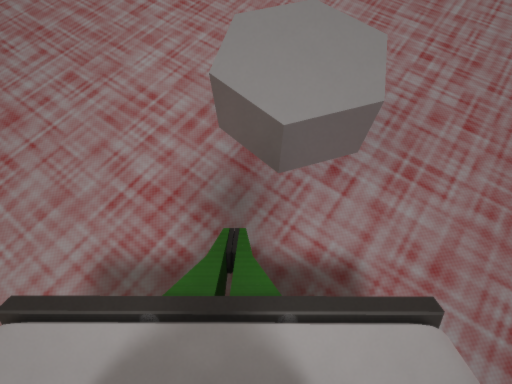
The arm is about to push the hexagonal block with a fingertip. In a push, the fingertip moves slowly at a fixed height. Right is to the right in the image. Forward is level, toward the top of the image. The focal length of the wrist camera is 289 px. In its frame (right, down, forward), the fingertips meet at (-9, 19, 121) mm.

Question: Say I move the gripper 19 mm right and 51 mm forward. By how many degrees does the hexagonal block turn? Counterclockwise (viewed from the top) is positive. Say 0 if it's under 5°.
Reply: 0

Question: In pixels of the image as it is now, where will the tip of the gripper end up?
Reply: (277, 140)

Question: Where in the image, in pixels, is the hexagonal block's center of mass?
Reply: (297, 84)

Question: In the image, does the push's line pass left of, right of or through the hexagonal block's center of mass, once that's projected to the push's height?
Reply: Through it
